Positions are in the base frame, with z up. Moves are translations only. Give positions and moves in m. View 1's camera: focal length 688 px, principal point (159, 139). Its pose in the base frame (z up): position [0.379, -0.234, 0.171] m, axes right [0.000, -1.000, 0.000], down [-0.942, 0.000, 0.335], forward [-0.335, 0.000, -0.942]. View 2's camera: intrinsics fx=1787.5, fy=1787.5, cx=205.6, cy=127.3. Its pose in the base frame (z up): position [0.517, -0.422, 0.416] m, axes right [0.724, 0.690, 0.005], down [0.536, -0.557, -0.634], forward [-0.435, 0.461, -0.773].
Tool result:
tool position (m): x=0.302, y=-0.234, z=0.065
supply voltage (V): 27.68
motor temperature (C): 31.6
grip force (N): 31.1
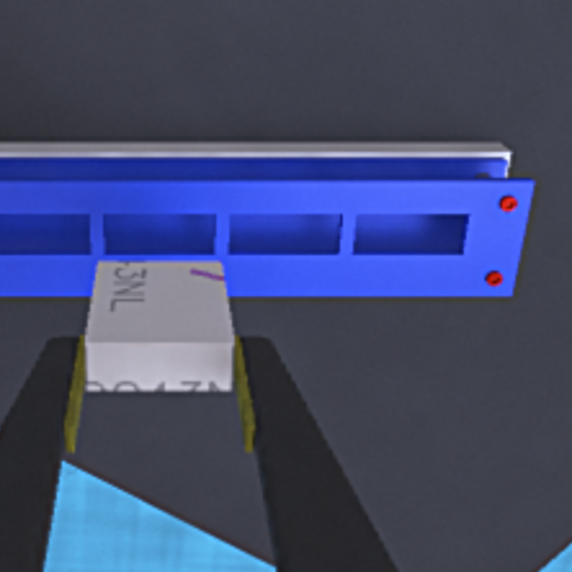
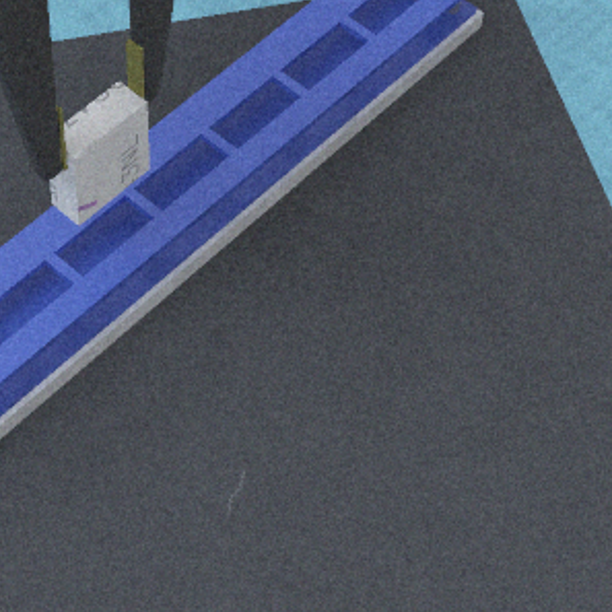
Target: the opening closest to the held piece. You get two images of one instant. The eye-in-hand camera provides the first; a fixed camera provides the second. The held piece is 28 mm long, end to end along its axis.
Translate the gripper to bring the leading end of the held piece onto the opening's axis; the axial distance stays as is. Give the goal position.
x=0.302, y=-0.234, z=0.065

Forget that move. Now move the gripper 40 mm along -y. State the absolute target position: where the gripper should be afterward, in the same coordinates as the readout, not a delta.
x=0.302, y=-0.274, z=0.065
